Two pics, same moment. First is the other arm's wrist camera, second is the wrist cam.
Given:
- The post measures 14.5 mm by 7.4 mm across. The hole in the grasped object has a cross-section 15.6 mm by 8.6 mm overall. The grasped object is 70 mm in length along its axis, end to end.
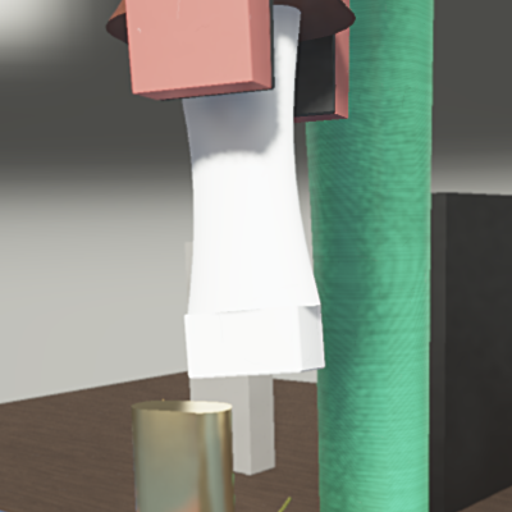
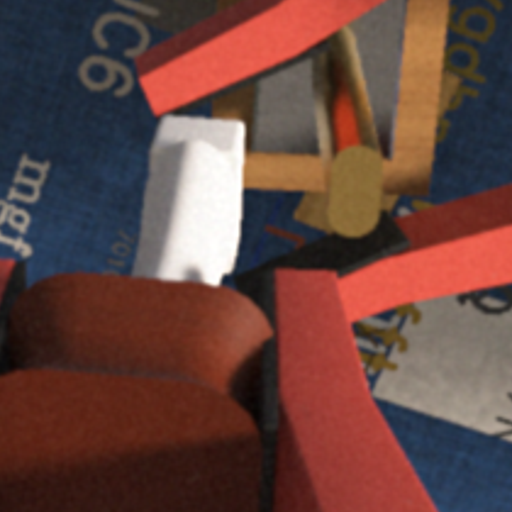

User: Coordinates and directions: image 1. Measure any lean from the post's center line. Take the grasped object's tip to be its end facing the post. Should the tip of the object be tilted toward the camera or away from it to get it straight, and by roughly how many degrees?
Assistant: Away from the camera, 6.4°
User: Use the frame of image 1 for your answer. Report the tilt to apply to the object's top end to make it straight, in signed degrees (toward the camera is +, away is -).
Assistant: +6.4°
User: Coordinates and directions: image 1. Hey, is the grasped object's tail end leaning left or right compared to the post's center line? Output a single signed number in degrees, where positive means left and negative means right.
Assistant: 2.4
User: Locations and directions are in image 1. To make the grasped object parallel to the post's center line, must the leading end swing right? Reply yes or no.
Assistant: no
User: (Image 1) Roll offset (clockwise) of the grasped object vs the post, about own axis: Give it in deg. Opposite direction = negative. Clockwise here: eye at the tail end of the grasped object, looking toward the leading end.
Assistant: -0.6
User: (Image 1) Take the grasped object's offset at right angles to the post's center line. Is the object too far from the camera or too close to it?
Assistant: Too far from the camera, by 19.5 mm.
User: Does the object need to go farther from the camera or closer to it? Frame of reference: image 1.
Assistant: Closer to the camera, by 19.5 mm.
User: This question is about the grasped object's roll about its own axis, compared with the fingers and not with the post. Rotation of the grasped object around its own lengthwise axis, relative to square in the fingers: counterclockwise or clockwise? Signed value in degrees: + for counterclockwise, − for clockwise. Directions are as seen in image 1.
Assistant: 0.2
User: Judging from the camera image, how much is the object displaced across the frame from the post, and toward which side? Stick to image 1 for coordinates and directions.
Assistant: 11.3 mm toward the right
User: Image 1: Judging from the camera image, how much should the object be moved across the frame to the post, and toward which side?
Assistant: 11.3 mm toward the left
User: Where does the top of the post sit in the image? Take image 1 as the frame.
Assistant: (181, 406)
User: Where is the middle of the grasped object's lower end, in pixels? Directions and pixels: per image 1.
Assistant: (257, 373)
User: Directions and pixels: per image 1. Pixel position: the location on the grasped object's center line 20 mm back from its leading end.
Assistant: (248, 245)
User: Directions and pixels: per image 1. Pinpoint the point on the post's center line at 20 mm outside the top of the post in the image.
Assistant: (175, 257)
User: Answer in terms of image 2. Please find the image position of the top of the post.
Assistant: (355, 191)
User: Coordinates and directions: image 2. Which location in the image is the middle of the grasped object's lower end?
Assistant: (200, 176)
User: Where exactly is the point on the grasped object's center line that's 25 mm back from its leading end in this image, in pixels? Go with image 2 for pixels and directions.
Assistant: (176, 271)
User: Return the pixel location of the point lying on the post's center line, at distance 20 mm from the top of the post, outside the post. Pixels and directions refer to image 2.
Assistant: (366, 255)
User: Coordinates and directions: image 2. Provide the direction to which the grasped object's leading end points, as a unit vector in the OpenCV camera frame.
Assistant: [0.06, -0.39, 0.92]
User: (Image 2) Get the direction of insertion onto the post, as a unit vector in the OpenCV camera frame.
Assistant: [-0.03, -0.32, 0.95]
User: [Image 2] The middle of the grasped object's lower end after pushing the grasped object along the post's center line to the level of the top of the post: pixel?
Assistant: (200, 172)
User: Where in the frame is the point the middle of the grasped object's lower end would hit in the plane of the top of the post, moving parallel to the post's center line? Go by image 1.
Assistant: (257, 381)
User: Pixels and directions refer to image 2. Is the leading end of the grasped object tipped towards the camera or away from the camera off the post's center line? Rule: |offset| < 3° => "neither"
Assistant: towards
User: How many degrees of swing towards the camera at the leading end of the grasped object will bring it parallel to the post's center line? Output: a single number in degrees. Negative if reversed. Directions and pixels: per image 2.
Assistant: -4.4
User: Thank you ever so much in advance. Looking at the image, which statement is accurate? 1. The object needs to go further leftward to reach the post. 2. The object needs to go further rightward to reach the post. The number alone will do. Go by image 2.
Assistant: 2
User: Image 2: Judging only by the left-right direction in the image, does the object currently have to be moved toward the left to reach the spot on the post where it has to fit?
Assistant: No
